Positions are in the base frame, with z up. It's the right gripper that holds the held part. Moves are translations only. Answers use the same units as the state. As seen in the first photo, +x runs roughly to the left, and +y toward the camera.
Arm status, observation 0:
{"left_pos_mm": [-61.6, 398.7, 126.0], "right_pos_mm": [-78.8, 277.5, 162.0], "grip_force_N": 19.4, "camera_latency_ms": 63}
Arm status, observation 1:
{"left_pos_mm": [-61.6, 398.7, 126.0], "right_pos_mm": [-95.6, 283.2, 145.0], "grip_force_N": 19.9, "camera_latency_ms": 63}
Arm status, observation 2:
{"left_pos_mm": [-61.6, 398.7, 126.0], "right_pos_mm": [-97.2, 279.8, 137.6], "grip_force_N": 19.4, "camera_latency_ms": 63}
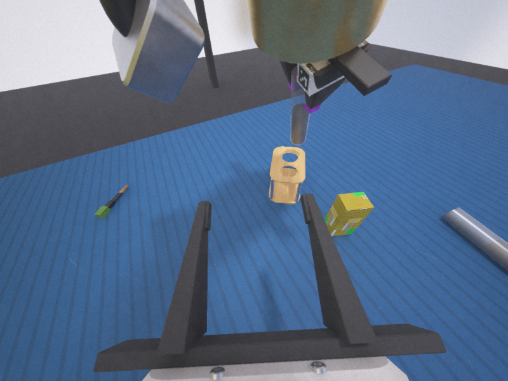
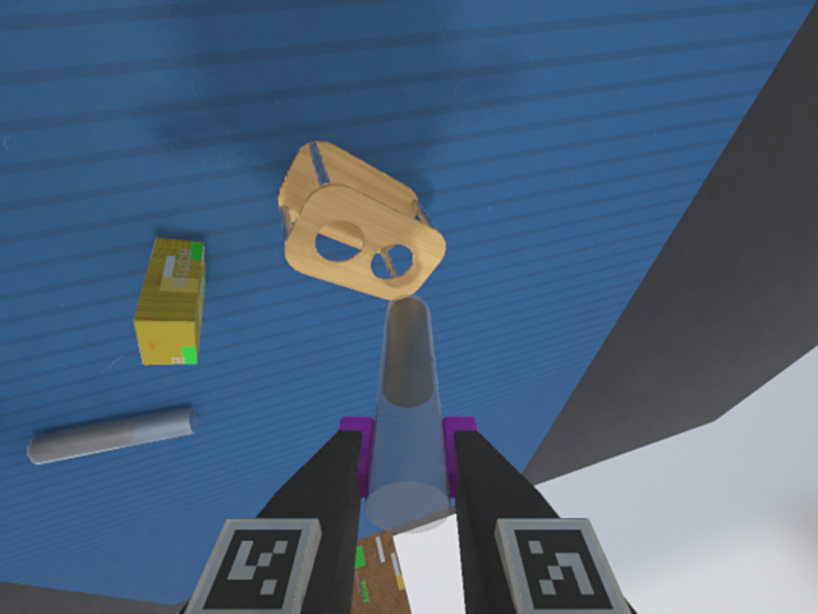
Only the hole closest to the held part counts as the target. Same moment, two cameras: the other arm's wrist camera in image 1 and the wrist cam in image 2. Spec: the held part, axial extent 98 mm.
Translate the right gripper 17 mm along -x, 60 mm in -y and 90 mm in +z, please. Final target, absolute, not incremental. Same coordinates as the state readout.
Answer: [-114.2, 219.8, 227.6]
